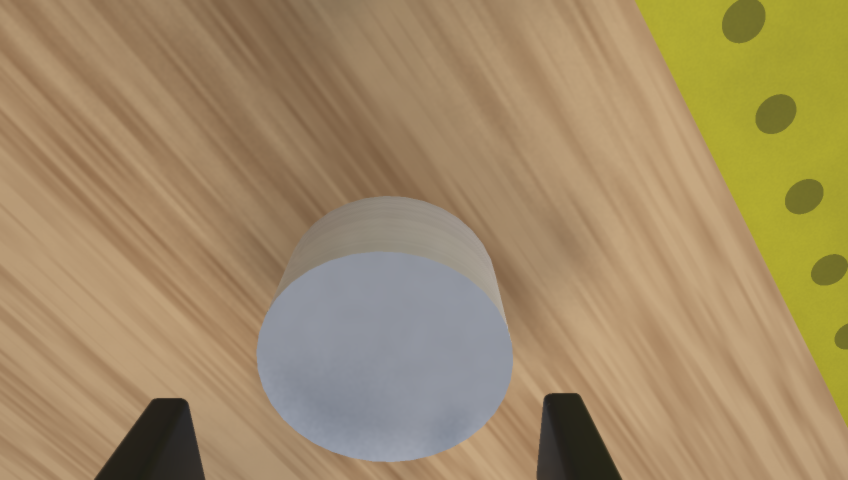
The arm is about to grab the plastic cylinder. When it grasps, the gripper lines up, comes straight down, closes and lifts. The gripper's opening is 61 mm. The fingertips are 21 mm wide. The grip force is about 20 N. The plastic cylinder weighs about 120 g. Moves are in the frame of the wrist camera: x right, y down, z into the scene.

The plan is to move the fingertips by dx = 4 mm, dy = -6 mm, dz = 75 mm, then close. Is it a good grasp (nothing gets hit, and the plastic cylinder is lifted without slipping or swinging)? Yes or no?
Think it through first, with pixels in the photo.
Open fingertips: [304, 338] and [505, 336]
Their height above the table: 15 mm
Way in: a finger hits the plastic cylinder at [261, 358].
Answer: No
